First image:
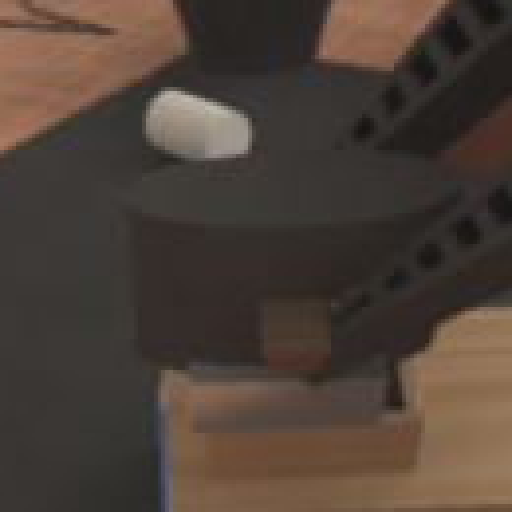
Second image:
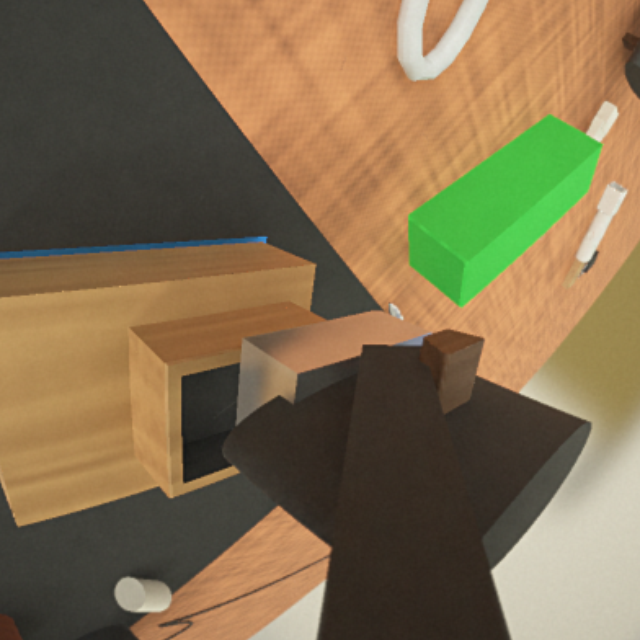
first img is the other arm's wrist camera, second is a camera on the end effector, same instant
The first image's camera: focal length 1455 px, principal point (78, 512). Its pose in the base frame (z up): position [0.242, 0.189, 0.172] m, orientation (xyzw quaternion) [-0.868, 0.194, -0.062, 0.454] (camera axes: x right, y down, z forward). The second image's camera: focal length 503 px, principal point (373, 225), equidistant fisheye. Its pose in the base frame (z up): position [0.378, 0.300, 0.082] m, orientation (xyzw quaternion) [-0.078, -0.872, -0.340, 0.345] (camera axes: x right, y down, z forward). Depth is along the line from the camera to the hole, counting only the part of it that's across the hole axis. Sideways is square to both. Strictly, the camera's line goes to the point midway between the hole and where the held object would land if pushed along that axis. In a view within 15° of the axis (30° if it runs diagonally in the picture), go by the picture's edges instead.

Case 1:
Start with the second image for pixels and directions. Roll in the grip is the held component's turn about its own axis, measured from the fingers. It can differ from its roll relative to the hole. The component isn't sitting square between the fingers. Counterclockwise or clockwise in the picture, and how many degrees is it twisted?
Clockwise, 13°
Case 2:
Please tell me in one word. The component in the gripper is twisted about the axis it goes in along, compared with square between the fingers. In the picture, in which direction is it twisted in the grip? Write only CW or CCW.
CW
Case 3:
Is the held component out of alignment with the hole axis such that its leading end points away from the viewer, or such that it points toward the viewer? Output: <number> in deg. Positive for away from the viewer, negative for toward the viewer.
0
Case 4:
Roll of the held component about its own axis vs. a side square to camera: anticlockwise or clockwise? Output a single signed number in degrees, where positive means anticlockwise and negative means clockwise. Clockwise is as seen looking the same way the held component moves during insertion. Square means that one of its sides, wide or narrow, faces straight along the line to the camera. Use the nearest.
36
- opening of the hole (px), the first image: (307, 365)
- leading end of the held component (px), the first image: (279, 382)
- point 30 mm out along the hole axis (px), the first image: (318, 243)
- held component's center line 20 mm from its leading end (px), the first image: (285, 301)
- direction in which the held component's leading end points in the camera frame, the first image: [0.07, 0.57, 0.82]
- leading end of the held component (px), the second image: (307, 377)
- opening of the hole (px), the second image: (256, 410)
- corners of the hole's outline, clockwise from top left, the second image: (181, 376), (325, 340), (313, 434), (183, 484)
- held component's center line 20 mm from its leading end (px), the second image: (395, 429)
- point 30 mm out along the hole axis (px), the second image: (381, 498)
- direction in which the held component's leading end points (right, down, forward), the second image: [-0.75, -0.22, 0.62]
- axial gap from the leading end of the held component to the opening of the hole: 6.0 mm
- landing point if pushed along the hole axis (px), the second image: (285, 363)
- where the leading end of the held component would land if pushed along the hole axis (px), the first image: (278, 404)
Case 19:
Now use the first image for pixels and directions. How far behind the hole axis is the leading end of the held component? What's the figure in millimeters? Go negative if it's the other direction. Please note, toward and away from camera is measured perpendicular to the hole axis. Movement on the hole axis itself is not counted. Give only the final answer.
-9.2
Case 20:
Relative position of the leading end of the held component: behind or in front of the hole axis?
in front
